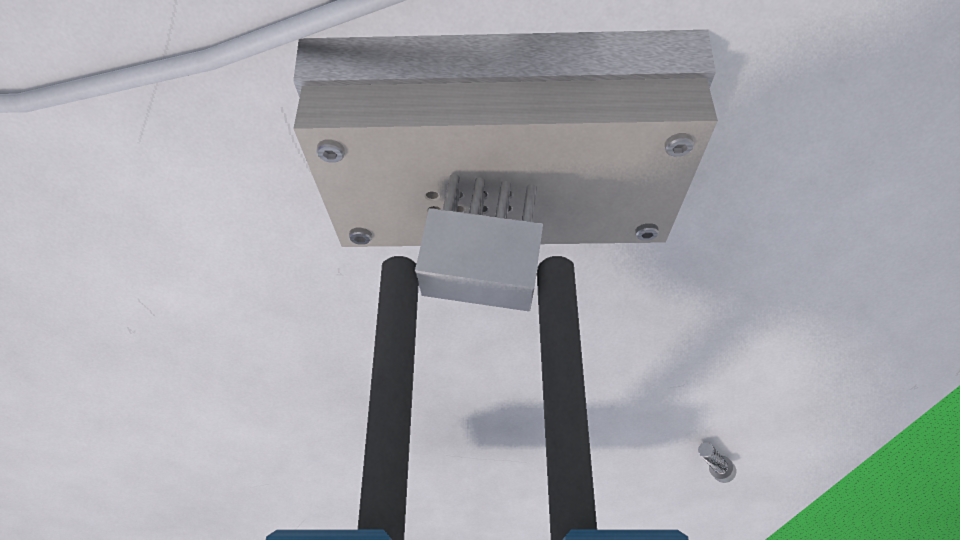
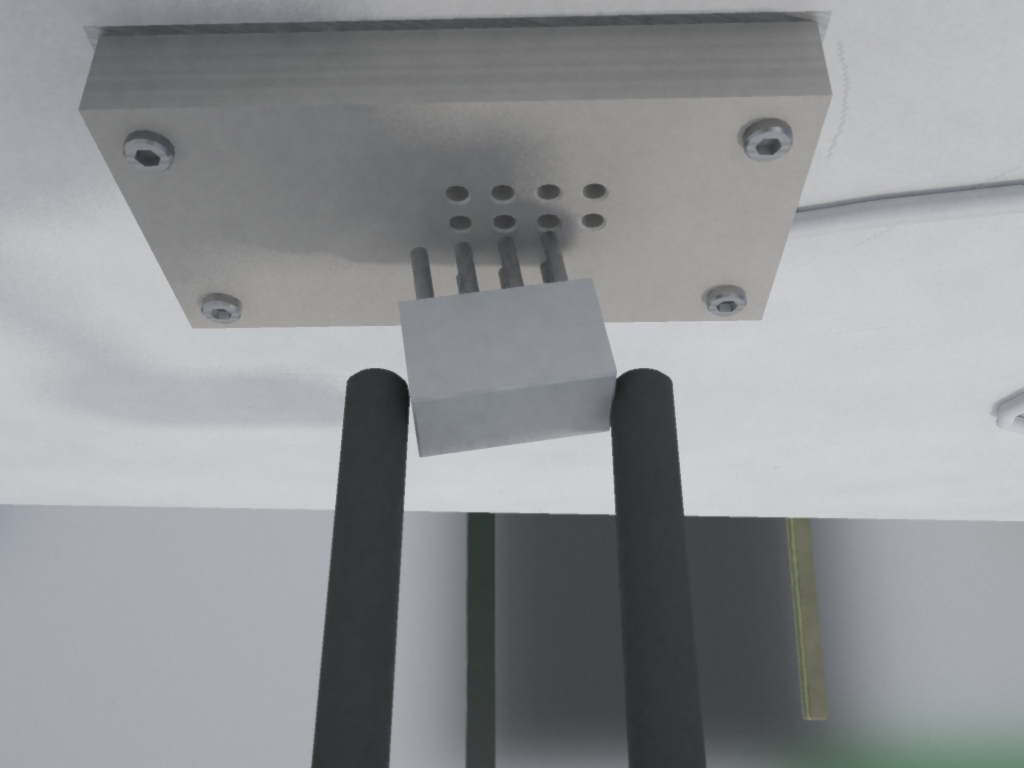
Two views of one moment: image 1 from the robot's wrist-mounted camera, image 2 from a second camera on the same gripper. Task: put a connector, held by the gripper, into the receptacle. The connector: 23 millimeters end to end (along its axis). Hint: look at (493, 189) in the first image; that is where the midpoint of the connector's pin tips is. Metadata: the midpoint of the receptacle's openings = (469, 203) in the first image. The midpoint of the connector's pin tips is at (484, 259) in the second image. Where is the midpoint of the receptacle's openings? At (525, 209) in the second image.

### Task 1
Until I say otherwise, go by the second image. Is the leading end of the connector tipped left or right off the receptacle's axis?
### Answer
Left

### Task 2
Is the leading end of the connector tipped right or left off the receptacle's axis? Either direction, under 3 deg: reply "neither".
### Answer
Left

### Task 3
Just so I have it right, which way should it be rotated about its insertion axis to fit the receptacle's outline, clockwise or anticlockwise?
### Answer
Anticlockwise

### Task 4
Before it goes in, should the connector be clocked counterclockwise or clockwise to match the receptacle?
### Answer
counterclockwise

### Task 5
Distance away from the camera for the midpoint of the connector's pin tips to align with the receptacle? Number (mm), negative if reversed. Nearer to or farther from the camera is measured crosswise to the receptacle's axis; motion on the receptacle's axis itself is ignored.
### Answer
-7.1

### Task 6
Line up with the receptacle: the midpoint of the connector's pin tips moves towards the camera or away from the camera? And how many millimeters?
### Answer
7.1 mm towards

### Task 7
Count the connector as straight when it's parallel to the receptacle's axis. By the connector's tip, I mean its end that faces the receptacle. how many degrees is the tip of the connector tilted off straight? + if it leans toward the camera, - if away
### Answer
-5°

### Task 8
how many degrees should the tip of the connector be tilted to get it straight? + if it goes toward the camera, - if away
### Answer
+5°
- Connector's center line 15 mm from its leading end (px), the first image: (481, 255)
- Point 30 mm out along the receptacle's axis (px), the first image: (468, 333)
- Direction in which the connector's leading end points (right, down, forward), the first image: [0.16, -0.89, 0.42]
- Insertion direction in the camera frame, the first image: [0.00, -0.86, 0.50]
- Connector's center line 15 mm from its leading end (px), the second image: (504, 360)
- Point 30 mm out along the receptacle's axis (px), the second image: (527, 445)
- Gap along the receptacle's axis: 1.8 mm
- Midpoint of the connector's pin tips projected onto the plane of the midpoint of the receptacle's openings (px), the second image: (485, 247)
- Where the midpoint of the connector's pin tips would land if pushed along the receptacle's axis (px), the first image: (492, 182)
